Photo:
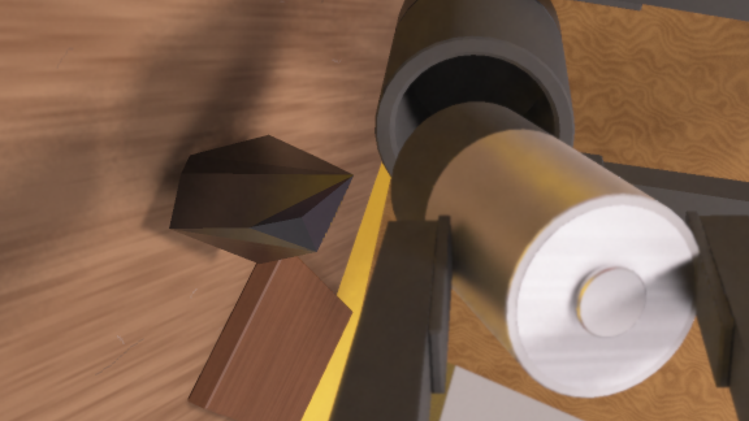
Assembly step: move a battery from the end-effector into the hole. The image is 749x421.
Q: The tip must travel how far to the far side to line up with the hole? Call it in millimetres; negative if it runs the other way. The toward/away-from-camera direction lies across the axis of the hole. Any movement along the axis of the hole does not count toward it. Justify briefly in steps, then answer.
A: Tip at x=470, y=183, hole at x=475, y=132
Gap along the axis ≈ 24.6 mm
Pushed straight in, it lands at x=473, y=121
Its miss has a component of 11.1 px to the near side
Scale that way ≈ 5.28 px/mm
Offset = 11.1 / 5.28 = 2.1 mm
Answer: +2.1

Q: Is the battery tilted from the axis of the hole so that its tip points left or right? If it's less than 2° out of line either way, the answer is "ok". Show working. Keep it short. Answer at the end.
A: Tip at x=470, y=183
50 mm back along its center line: x=608, y=299
If it were straight, that would be at x=462, y=366
The difference has a component of 142.7 px right
At about 8.42 px/mm, that's 142.7 / 8.42 = 16.9 mm
Its back end leans asin(16.9 / 50) = 20° that way, so its tip points left
Answer: Left

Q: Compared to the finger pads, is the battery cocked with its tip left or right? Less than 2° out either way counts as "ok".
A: Left

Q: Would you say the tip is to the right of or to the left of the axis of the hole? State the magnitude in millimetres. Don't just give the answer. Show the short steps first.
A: Tip at x=470, y=183, hole at x=475, y=132
Gap along the axis ≈ 24.6 mm
Pushed straight in, it lands at x=473, y=121
Its miss has a component of 2.2 px left
Scale that way ≈ 5.74 px/mm
Offset = 2.2 / 5.74 = 0.4 mm
Answer: 0.4 mm left

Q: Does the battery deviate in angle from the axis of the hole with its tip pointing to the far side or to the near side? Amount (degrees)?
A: 10° to the far side

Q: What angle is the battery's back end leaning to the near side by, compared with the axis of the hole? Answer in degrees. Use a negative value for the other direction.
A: +10

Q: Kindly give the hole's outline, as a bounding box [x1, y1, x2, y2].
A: [394, 56, 554, 204]

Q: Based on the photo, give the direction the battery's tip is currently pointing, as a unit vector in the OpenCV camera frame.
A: [-0.38, -0.31, 0.87]

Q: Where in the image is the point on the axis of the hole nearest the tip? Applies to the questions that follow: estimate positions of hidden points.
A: x=472, y=195

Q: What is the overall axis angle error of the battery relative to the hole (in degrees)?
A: 22
